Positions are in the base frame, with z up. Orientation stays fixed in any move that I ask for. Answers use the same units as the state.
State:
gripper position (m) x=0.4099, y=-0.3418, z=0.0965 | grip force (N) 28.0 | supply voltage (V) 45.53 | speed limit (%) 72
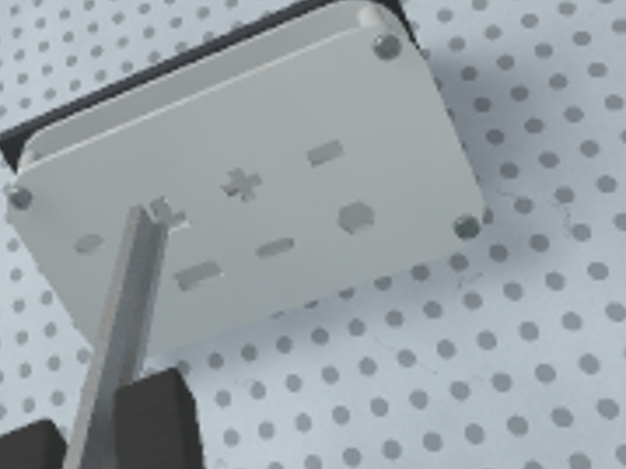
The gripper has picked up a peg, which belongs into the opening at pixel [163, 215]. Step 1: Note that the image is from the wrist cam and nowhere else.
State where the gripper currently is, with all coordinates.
x=0.4099, y=-0.3418, z=0.0965
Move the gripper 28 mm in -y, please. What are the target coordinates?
x=0.4099, y=-0.3698, z=0.0965
